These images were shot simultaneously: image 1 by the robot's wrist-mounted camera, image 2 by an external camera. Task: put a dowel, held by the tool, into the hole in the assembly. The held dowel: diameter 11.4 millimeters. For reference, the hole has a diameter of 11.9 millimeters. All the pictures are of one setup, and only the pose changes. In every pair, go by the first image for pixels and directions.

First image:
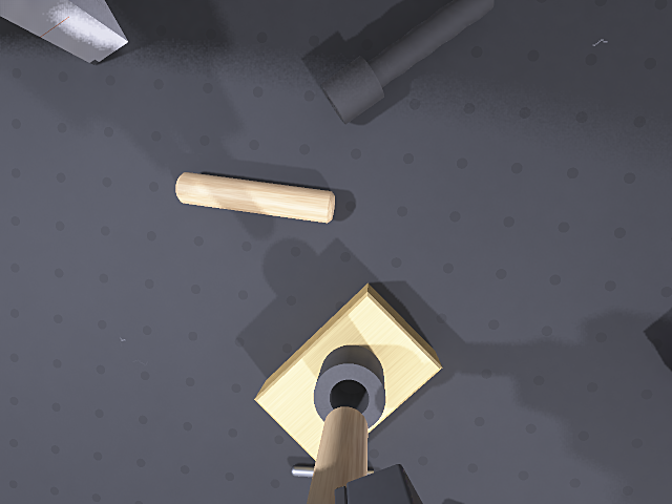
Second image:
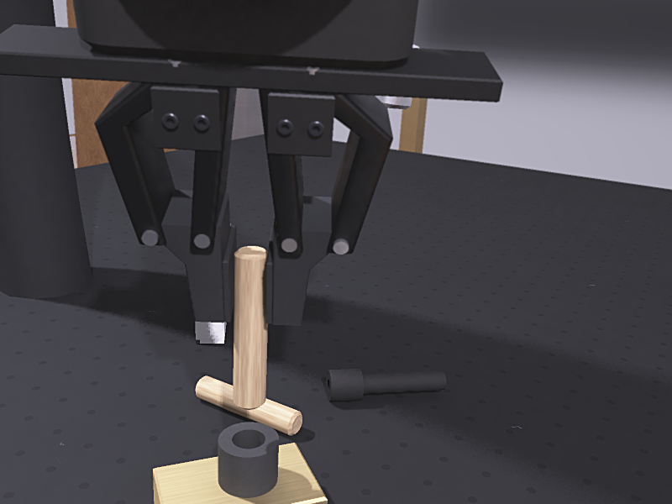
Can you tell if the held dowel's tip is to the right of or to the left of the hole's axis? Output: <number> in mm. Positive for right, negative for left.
0.0
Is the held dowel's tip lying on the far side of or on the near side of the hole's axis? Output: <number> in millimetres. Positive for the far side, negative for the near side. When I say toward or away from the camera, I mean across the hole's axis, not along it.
0.0
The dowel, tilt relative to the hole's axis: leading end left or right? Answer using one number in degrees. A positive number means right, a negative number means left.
0
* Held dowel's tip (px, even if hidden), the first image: [346, 425]
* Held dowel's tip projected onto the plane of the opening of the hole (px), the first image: [349, 398]

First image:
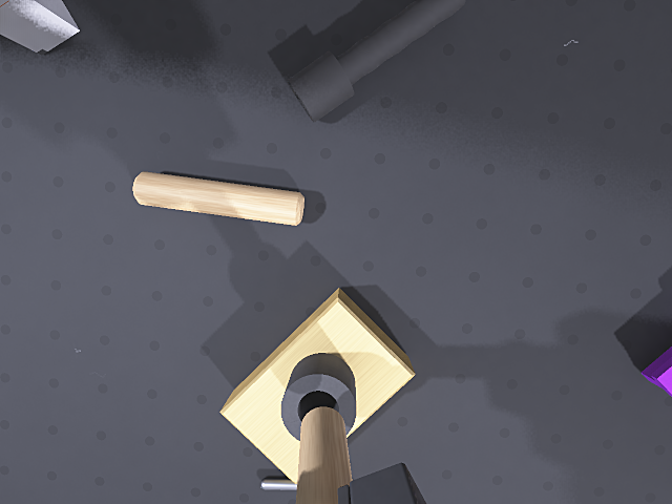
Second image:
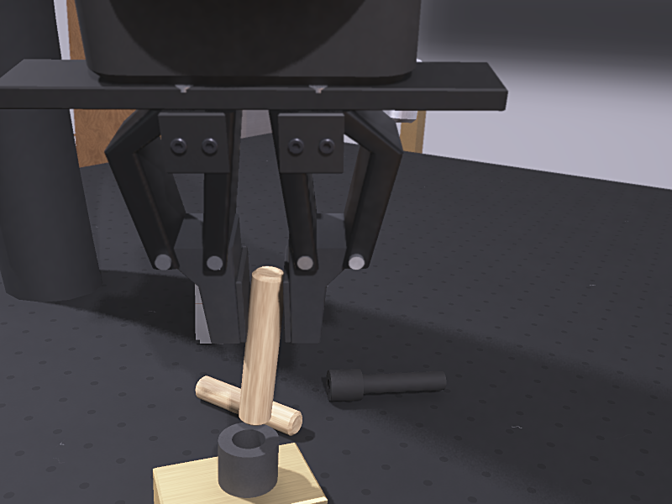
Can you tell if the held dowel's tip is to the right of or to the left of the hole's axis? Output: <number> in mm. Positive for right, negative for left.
1.7
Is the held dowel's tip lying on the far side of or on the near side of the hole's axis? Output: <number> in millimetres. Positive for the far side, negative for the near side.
-0.9
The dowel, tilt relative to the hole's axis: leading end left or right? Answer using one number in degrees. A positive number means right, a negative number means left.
-5
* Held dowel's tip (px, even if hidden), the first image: [322, 424]
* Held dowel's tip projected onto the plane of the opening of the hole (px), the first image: [324, 408]
